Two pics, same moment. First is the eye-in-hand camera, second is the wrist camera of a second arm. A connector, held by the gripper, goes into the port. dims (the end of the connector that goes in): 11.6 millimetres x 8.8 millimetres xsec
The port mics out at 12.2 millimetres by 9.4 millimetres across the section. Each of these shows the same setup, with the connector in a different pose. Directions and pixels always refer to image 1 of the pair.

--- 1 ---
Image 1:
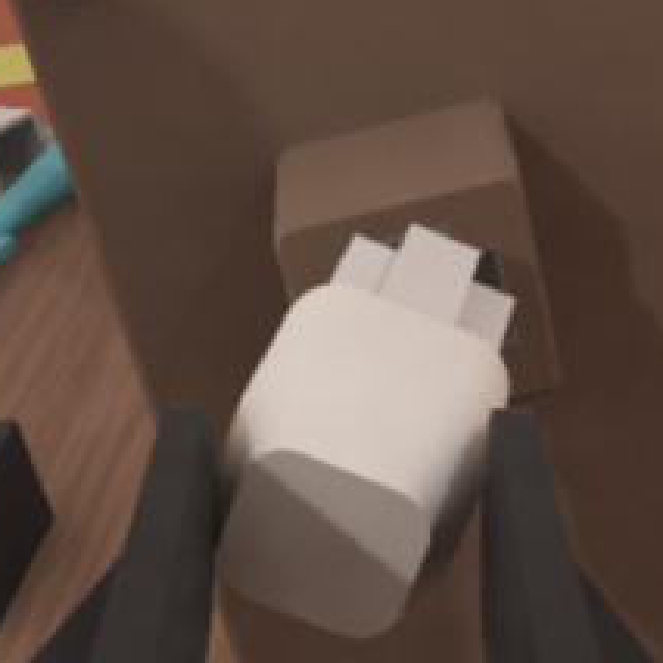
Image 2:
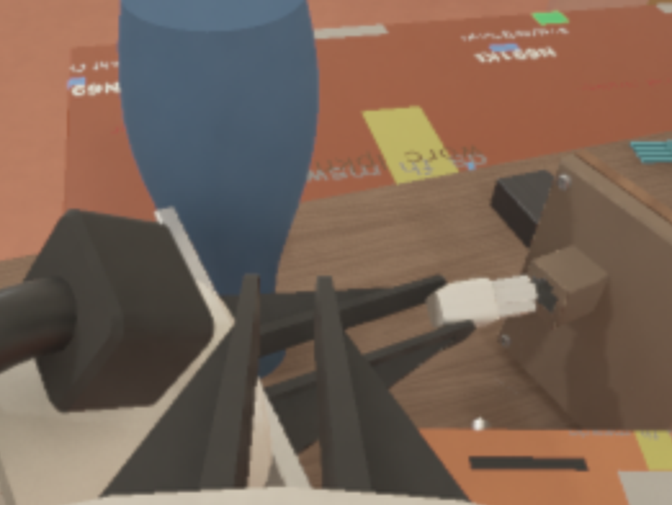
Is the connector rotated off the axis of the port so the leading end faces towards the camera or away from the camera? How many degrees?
1.7° away
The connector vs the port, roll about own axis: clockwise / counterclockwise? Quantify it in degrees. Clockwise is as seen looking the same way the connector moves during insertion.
32.9° clockwise
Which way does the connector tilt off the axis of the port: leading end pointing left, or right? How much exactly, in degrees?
11.6° right
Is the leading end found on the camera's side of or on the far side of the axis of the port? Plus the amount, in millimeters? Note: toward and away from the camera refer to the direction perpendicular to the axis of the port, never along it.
4 mm to the camera's side
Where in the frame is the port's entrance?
(421, 313)

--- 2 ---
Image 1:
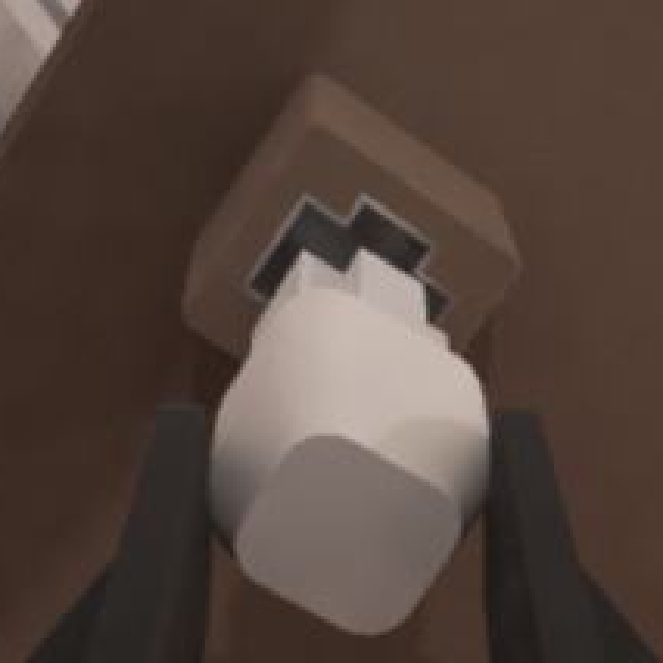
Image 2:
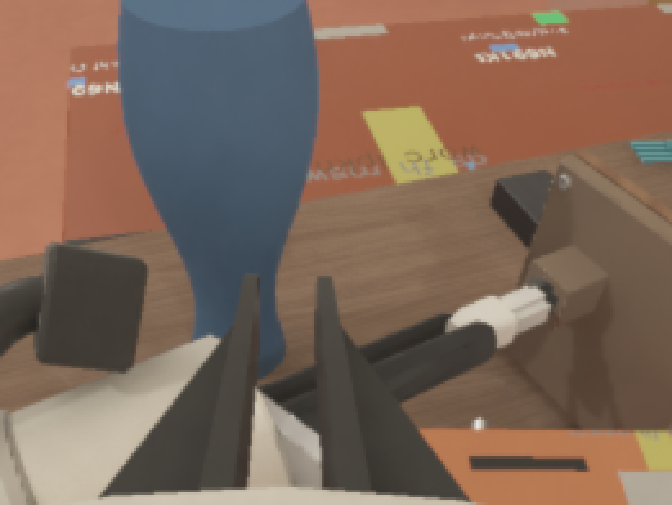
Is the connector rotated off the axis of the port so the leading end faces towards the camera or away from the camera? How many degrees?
1.7° towards
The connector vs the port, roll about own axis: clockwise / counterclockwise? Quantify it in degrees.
3.5° counterclockwise
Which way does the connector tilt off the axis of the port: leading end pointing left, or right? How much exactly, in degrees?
1.6° right
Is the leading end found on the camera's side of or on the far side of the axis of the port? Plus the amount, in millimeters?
2 mm to the far side
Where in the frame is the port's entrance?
(349, 292)

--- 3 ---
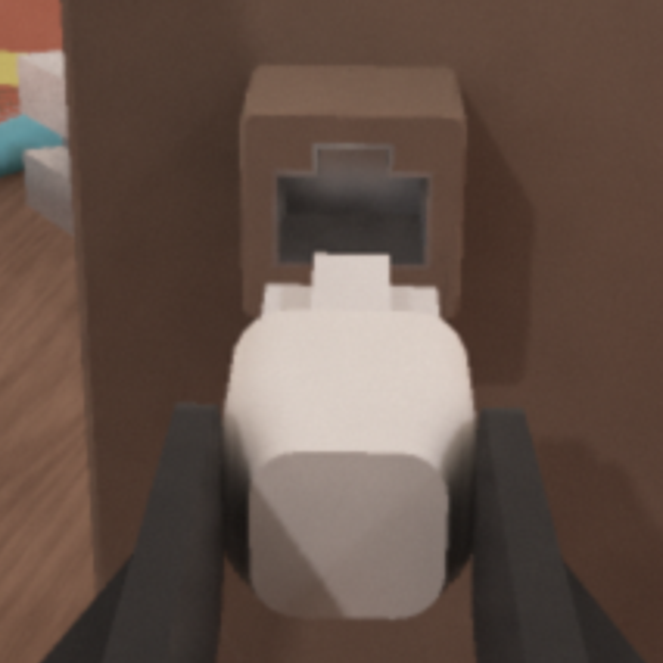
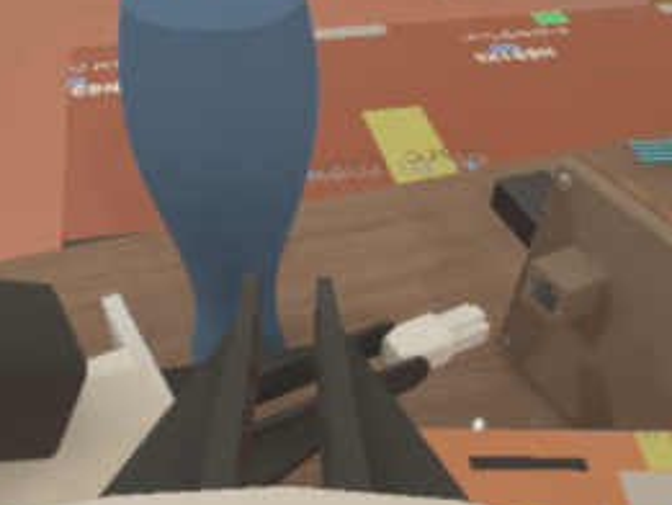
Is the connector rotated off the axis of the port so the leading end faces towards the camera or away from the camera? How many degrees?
0.0°
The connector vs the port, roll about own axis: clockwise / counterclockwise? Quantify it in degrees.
0.0°
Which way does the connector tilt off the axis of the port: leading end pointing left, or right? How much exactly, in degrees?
0.0°
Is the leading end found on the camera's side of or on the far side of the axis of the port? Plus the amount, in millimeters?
0 mm
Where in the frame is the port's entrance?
(352, 220)
